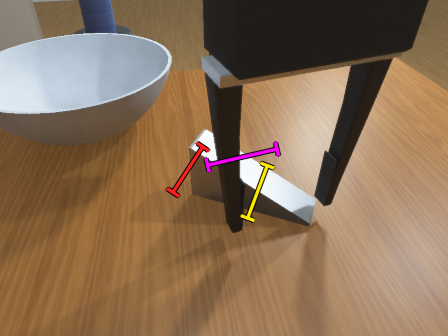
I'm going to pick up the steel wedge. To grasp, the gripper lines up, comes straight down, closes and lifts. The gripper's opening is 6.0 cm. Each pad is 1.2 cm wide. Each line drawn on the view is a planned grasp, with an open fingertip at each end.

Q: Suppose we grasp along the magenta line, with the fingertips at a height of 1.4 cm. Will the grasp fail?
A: Yes
